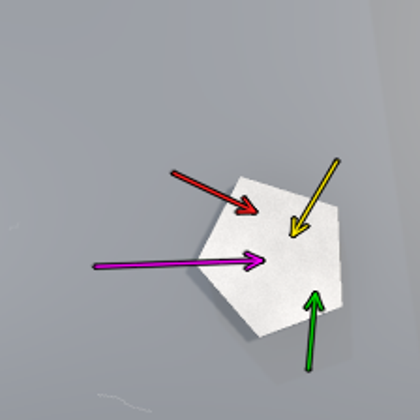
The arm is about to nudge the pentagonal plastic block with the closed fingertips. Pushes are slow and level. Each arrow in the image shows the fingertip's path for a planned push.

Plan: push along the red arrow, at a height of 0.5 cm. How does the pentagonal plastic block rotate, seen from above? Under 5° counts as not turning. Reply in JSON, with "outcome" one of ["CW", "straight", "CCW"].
{"outcome": "CW"}
